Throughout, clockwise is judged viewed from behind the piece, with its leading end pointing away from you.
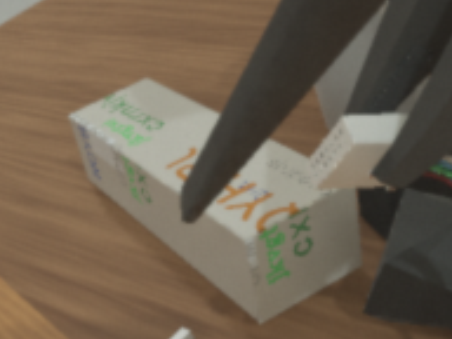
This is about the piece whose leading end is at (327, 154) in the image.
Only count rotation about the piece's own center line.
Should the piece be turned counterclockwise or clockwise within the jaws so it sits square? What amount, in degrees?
Clockwise, 28 deg
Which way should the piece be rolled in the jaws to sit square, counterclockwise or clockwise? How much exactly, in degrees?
Clockwise, 28 deg
